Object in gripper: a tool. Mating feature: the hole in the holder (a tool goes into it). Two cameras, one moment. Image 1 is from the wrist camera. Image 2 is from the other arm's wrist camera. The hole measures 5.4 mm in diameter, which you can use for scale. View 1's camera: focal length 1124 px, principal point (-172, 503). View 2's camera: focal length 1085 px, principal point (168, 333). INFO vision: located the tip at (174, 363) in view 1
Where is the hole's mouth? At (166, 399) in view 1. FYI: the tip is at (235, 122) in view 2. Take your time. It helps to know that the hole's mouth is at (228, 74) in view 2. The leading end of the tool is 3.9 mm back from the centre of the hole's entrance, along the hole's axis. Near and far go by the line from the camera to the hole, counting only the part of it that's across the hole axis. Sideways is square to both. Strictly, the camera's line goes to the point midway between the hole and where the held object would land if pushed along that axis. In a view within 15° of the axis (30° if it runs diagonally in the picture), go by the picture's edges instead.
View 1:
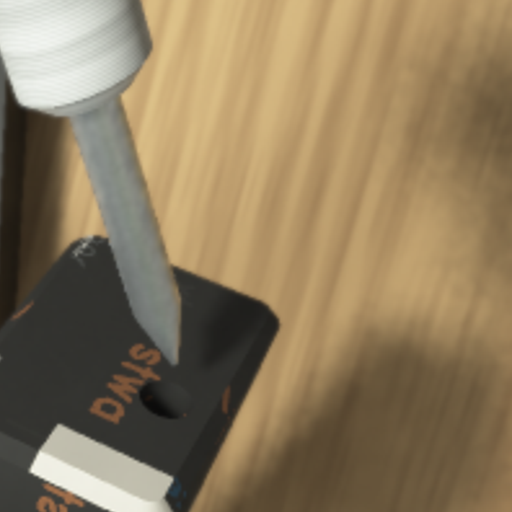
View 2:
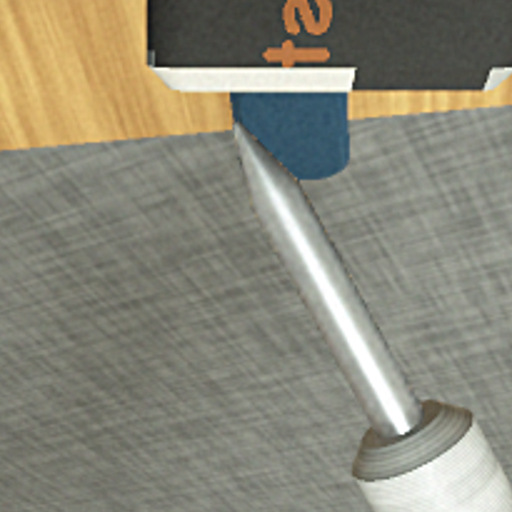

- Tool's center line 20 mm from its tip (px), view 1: (120, 189)
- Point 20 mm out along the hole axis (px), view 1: (231, 239)
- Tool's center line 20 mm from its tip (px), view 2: (349, 330)
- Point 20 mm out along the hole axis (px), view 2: (224, 313)
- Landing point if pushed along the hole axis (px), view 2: (236, 73)
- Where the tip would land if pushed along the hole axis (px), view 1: (163, 391)

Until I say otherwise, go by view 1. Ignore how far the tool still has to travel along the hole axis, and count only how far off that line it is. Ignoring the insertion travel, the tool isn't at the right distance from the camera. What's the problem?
It's too far from the camera.

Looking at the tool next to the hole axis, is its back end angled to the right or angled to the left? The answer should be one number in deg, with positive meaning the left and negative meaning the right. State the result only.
30

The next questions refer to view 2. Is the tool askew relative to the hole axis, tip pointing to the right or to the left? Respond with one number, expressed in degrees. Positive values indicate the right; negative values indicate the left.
-30
